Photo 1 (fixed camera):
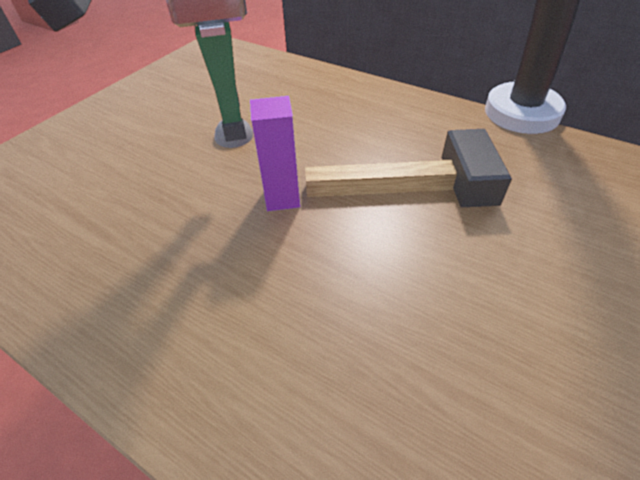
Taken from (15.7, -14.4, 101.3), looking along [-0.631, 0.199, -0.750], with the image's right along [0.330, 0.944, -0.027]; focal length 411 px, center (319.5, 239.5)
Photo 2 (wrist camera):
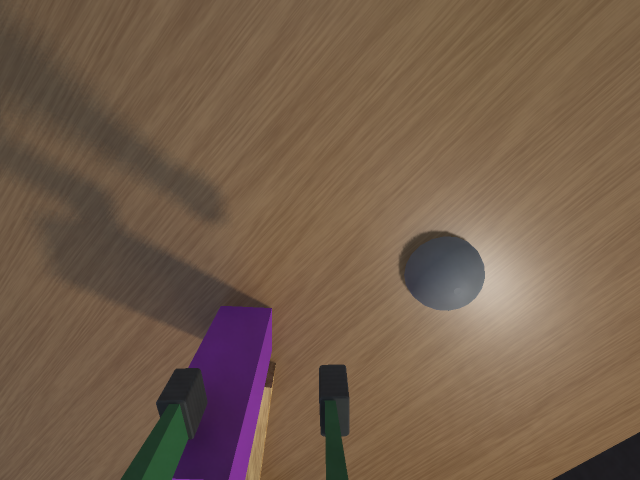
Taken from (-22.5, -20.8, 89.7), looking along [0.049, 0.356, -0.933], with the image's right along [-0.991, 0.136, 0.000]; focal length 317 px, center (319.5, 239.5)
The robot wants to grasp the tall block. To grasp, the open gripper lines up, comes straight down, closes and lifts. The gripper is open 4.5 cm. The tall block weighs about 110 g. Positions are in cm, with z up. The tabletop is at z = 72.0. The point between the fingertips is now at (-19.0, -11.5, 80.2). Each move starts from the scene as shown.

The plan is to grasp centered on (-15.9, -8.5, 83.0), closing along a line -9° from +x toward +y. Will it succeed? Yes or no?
No

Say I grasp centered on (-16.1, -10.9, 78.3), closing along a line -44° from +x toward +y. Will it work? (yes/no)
no

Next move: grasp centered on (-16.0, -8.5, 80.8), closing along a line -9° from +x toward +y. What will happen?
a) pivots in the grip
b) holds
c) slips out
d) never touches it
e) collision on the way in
b

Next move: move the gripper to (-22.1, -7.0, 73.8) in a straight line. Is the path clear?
No

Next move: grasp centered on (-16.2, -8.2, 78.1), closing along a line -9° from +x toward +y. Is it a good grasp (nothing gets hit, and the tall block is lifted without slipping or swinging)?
Yes

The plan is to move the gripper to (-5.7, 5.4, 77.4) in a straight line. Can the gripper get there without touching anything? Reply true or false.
false
